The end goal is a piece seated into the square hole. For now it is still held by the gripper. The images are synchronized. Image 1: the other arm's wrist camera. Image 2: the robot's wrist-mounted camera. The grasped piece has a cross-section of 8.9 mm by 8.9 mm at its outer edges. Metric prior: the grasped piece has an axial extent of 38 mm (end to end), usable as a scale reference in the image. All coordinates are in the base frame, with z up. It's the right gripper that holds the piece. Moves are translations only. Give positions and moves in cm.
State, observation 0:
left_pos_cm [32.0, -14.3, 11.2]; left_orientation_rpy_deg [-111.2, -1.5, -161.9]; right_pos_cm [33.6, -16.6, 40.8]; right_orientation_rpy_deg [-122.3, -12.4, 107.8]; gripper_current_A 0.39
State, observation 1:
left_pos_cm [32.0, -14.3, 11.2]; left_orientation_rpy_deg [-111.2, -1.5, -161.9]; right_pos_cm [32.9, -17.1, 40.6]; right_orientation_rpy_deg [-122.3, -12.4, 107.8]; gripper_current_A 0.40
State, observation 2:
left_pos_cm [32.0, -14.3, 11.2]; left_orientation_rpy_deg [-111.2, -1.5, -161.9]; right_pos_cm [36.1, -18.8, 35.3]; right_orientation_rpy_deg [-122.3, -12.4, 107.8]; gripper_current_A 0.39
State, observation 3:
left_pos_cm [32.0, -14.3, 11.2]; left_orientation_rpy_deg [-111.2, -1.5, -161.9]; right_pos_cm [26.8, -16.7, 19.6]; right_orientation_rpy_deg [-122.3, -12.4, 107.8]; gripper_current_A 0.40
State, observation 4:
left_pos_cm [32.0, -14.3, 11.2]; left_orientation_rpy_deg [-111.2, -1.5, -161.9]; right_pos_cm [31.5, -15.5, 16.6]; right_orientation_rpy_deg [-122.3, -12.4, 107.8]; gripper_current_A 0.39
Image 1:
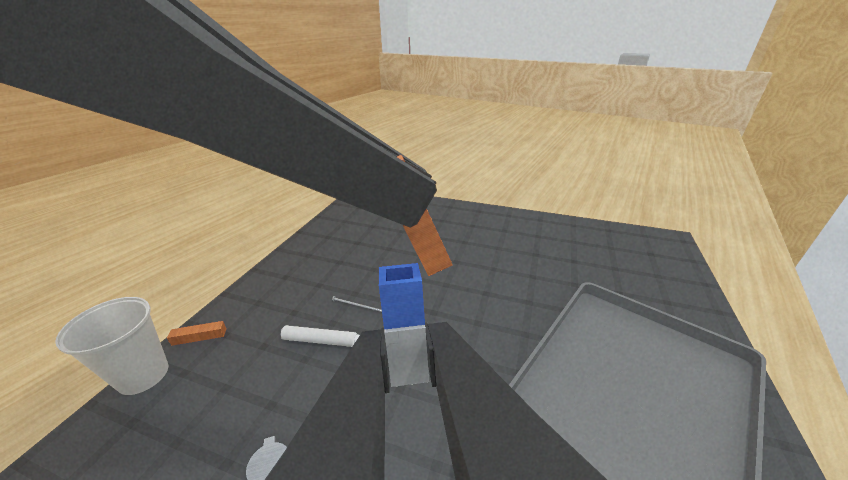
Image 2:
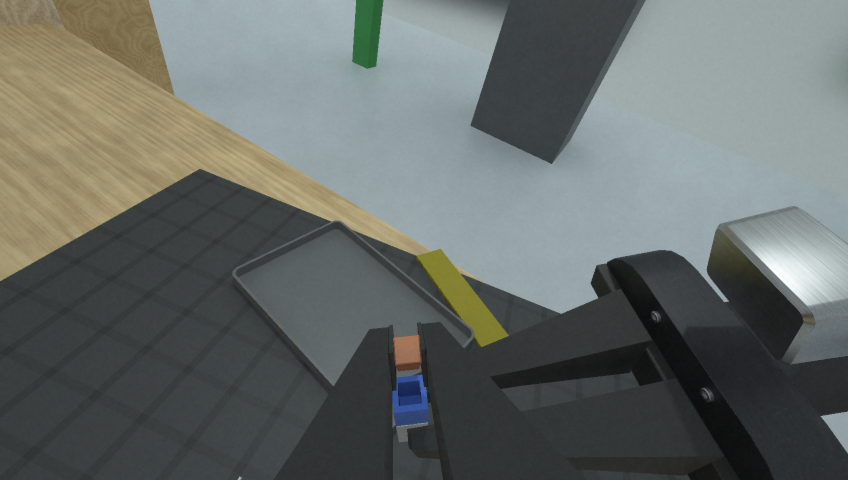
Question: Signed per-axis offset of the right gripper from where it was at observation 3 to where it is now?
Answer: [4.7, 1.2, -3.0]

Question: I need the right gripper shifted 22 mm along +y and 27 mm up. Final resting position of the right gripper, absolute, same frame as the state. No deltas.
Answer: [31.5, -13.3, 19.3]
